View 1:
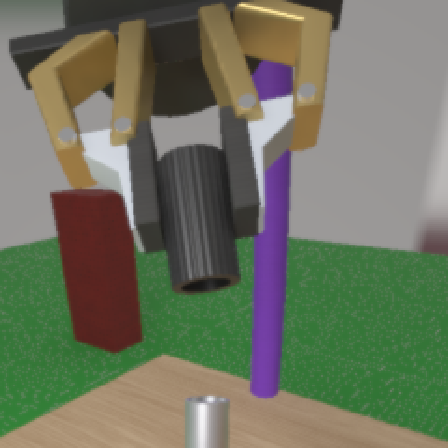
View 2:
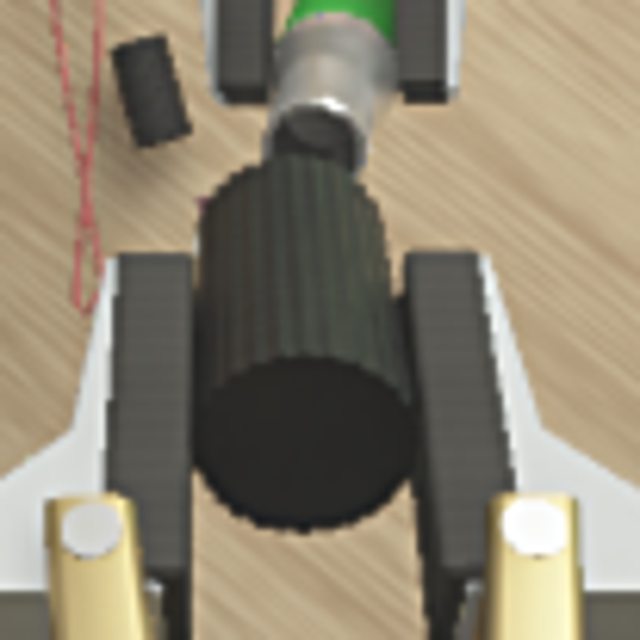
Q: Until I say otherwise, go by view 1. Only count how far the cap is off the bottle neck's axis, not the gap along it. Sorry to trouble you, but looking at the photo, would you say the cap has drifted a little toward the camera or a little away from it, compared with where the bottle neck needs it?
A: toward
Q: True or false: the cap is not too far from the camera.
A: True
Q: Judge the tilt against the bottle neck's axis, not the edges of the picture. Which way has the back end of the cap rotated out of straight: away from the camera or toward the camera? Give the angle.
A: Away from the camera, 10°
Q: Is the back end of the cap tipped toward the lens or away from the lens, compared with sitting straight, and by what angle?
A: Away from the lens, 10°
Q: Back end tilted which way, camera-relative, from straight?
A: Away from the camera.
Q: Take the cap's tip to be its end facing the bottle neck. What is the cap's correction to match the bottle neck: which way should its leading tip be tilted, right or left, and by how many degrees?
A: Left, 8 degrees
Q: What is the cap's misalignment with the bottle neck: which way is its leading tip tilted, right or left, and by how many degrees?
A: Right, 8 degrees
